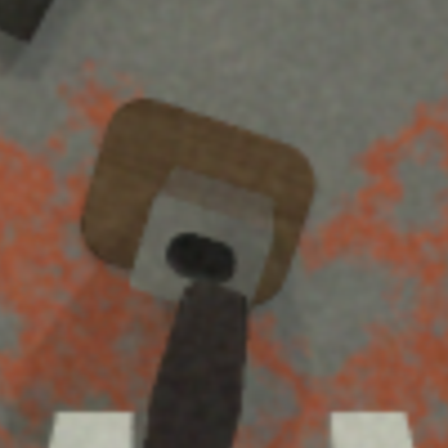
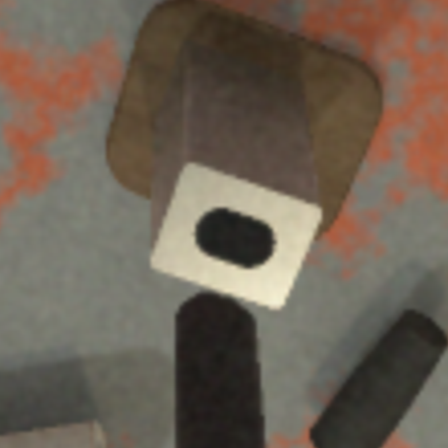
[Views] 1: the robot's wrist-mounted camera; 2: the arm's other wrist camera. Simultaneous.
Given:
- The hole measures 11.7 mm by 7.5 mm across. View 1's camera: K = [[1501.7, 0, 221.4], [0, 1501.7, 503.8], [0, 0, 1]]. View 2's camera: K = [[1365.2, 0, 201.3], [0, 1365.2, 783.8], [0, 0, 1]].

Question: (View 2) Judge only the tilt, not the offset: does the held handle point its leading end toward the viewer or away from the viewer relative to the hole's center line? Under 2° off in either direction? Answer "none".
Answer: none
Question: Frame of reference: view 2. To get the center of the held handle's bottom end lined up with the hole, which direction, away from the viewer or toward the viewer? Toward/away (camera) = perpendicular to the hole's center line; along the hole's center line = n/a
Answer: Away
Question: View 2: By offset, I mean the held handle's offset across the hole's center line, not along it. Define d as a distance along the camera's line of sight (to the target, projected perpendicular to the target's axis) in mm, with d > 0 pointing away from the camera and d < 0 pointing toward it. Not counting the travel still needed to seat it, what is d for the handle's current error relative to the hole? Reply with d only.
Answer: -3
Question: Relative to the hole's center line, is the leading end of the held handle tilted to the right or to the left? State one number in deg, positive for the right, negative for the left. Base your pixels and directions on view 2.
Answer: 0.0
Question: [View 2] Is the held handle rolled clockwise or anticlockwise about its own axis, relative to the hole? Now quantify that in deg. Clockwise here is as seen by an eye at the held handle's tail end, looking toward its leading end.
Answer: Anticlockwise, 3.1°
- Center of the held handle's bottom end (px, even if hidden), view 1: (216, 301)
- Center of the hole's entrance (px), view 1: (201, 259)
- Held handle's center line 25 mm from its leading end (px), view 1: (209, 337)
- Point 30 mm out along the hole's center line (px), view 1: (191, 294)
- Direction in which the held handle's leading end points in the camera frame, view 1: [0.04, -0.32, 0.95]
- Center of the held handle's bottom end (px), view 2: (215, 306)
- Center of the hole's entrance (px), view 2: (235, 238)
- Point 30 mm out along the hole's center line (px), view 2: (242, 358)
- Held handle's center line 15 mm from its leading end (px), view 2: (218, 373)
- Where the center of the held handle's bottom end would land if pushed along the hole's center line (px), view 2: (211, 221)
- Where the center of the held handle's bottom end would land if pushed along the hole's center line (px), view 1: (221, 274)
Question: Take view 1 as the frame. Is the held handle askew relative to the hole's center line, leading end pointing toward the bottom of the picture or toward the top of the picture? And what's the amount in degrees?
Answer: 0.0°
